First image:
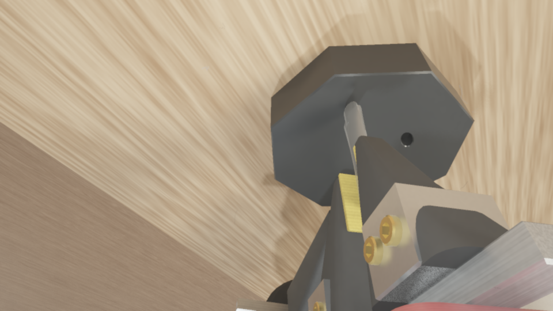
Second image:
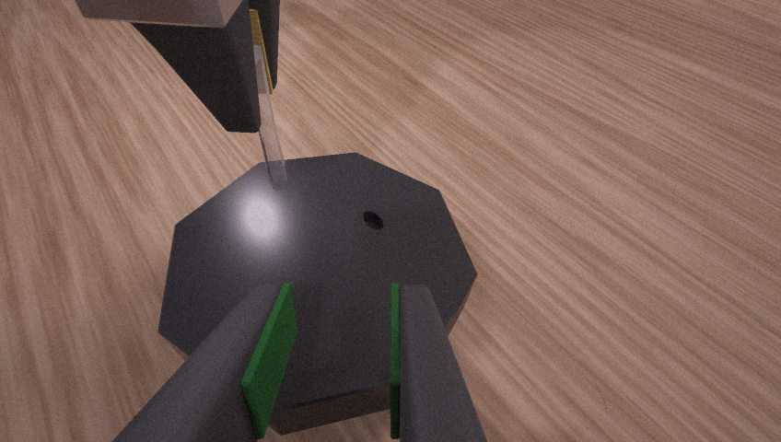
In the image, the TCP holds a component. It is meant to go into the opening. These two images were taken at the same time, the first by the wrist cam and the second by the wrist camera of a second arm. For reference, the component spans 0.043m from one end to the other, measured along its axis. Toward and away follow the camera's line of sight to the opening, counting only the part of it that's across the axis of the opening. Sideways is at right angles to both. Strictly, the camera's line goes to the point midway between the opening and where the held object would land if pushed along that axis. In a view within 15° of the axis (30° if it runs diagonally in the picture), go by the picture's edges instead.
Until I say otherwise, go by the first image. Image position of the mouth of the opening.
(407, 139)
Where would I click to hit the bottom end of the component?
(350, 109)
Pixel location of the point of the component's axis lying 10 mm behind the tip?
(354, 126)
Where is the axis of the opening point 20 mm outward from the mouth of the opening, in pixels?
(420, 174)
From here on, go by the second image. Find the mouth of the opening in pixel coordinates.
(373, 219)
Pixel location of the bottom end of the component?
(279, 182)
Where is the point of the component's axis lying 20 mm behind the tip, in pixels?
(268, 132)
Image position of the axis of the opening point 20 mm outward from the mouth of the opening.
(374, 172)
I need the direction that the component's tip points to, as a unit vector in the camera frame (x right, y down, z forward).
[-0.06, 0.64, 0.76]
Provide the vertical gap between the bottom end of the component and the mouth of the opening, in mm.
2
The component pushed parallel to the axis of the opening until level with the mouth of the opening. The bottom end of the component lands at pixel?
(280, 187)
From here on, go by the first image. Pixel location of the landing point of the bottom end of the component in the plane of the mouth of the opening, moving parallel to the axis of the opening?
(349, 105)
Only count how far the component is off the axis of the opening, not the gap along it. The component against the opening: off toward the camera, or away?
toward the camera
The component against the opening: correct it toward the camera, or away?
away
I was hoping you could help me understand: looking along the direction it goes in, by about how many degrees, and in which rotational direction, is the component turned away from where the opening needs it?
36° clockwise
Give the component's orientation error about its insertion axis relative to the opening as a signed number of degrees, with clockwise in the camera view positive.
36°
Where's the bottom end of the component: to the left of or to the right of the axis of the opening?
left
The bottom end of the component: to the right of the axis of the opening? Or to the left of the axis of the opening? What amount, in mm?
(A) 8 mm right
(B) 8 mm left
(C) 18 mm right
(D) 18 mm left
D
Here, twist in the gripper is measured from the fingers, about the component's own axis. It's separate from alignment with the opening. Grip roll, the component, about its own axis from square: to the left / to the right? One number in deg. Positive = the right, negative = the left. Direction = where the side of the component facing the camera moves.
0
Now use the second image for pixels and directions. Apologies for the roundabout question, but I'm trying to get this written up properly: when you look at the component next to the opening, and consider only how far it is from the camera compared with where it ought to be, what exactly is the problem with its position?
It's too far from the camera
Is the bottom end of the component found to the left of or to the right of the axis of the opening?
left
